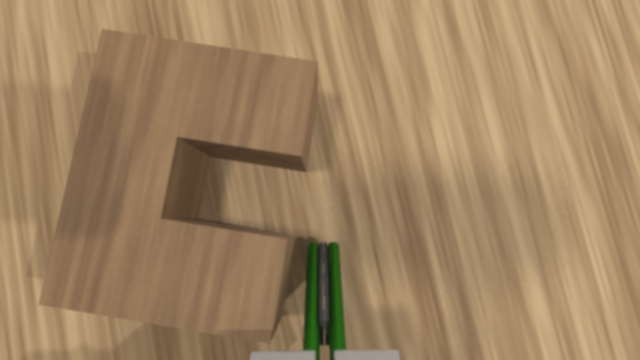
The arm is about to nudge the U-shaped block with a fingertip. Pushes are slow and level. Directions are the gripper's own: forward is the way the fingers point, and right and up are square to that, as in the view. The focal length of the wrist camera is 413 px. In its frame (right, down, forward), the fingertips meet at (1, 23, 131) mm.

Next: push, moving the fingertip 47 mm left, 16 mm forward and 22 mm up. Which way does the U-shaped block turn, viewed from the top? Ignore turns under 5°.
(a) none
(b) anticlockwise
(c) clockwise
a

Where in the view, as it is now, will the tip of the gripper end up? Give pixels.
(177, 170)

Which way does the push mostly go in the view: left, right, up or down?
left

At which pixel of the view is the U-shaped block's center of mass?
(192, 184)

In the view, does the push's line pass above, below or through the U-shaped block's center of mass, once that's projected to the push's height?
Through it
